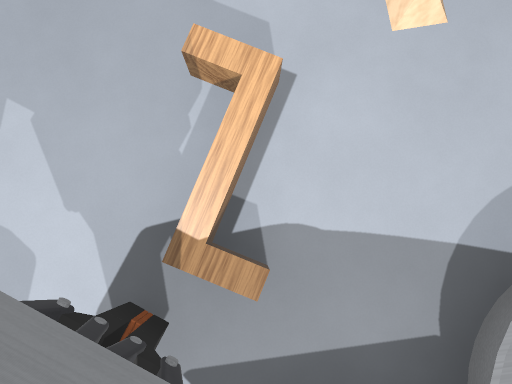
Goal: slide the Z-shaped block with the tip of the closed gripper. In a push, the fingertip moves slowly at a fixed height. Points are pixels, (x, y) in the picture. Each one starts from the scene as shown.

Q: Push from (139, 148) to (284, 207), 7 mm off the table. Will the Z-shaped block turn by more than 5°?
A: Yes.

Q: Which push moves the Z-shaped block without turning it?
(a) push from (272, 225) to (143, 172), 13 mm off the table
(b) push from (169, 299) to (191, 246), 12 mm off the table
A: (b)

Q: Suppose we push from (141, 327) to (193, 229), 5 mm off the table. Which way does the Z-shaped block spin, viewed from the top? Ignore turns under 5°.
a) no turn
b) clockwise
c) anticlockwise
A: a

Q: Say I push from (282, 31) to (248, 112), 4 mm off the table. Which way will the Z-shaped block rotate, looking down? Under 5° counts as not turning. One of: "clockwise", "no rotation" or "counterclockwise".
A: no rotation

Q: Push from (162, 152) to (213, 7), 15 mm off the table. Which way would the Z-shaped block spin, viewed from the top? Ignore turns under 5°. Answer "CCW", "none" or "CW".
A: CW

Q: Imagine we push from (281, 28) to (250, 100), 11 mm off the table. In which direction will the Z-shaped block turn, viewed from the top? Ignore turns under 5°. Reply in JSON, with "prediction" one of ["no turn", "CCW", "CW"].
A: {"prediction": "no turn"}
